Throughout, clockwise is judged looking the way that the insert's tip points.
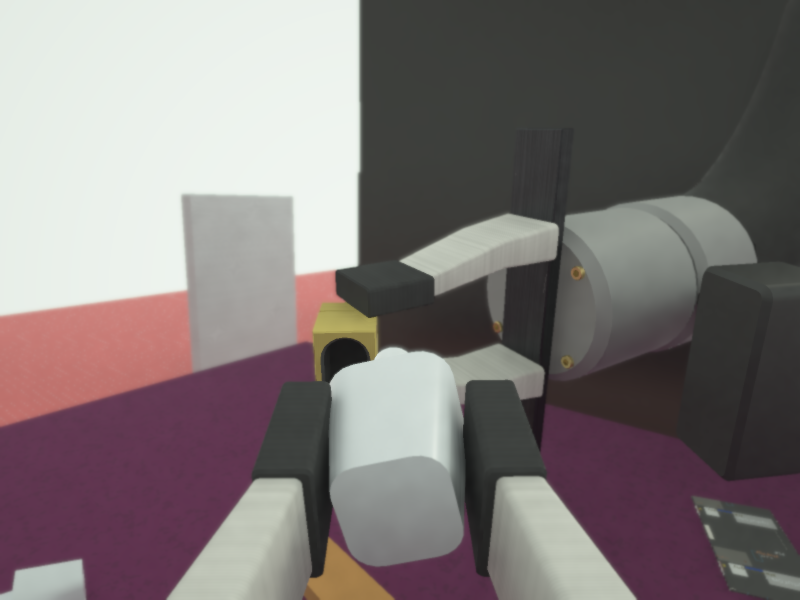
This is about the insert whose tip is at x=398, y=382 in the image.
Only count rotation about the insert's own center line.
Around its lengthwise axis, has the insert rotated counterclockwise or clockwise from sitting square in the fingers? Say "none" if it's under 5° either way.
Counterclockwise
